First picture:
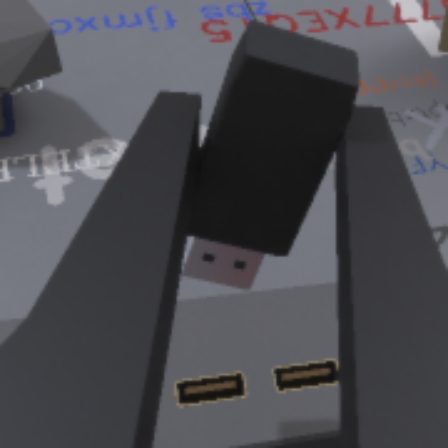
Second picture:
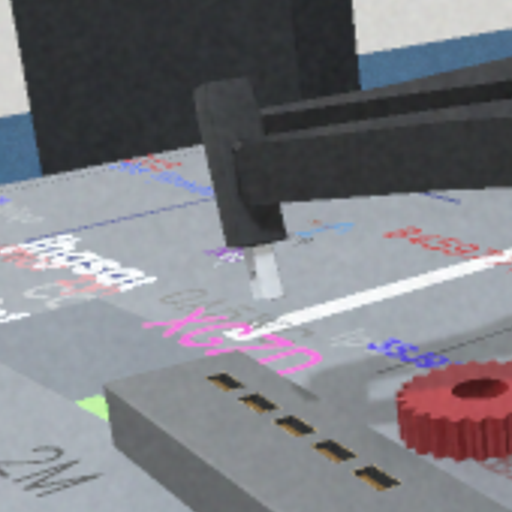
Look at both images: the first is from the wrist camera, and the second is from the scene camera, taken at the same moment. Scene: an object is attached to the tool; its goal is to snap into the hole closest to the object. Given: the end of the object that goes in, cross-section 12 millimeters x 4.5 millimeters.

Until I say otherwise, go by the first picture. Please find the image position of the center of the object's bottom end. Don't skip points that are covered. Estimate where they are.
[216, 274]
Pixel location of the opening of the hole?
[211, 389]
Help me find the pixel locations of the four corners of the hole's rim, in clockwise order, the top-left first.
[176, 382], [242, 373], [245, 395], [178, 405]
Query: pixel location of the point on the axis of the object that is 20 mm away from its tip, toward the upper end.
[249, 189]
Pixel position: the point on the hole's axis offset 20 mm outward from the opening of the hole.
[212, 322]
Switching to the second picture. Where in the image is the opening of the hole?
[294, 426]
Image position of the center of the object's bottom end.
[268, 298]
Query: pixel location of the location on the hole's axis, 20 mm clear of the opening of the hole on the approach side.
[284, 342]
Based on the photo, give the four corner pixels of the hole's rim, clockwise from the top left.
[272, 421], [292, 415], [317, 431], [297, 437]
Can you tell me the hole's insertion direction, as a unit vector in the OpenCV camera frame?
[0.04, 0.92, 0.38]
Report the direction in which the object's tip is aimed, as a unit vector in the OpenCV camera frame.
[0.18, 0.97, 0.18]
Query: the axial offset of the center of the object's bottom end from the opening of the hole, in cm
3.0
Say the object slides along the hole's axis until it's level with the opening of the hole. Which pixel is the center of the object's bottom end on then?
[285, 427]
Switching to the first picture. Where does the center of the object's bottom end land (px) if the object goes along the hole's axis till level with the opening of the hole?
[213, 380]
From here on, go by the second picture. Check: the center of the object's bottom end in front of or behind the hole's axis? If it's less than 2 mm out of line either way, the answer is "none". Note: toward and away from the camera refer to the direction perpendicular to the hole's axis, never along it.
none
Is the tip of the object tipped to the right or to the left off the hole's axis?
right
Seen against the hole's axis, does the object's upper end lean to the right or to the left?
left
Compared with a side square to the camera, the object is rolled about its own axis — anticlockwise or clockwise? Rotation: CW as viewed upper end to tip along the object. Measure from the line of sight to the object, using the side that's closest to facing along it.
anticlockwise
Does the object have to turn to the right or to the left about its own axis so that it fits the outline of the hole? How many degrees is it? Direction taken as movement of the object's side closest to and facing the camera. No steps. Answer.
12° right
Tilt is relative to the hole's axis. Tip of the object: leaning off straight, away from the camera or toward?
Toward
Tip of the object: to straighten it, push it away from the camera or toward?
Away
